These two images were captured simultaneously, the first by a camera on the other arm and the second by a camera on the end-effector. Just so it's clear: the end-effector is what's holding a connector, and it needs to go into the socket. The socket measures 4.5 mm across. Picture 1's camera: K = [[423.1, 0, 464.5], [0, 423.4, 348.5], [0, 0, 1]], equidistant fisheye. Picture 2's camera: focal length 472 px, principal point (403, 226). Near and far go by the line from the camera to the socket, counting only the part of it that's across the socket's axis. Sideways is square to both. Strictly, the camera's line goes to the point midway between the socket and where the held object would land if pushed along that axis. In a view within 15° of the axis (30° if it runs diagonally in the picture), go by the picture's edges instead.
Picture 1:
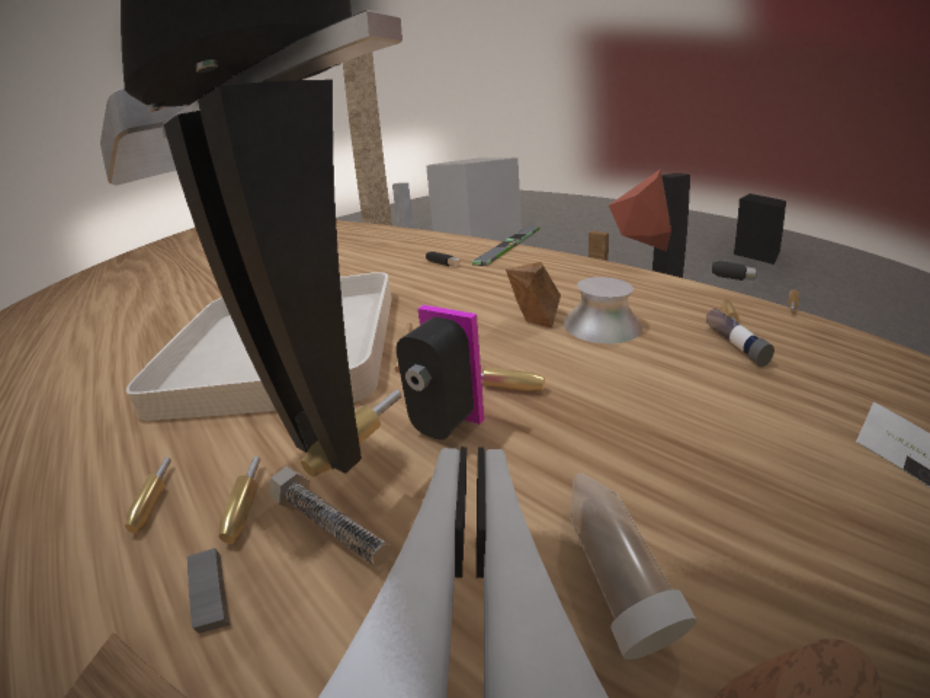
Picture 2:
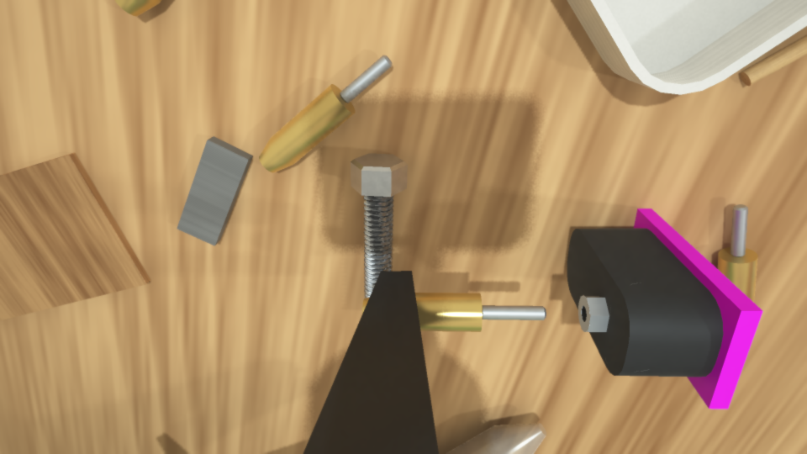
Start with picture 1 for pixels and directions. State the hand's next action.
It's lined up and straight, so guide it straight in.
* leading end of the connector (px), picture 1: (398, 393)
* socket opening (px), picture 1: (414, 380)
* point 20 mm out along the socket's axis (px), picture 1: (384, 405)
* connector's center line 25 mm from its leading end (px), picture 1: (357, 427)
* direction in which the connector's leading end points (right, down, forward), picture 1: [0.52, -0.45, 0.72]
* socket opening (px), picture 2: (584, 313)
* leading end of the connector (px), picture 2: (545, 313)
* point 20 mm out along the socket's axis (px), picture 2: (511, 313)
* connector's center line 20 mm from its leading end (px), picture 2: (473, 312)
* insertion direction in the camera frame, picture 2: [1.00, 0.00, -0.06]
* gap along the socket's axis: 10.7 mm
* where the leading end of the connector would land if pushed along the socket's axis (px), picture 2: (584, 313)
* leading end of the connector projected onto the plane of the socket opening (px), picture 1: (414, 380)

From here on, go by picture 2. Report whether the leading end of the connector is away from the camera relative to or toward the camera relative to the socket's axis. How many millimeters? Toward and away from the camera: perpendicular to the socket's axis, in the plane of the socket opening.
0.0 mm

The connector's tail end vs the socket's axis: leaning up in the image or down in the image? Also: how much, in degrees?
0°

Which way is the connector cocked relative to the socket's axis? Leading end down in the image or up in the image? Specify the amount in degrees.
0°
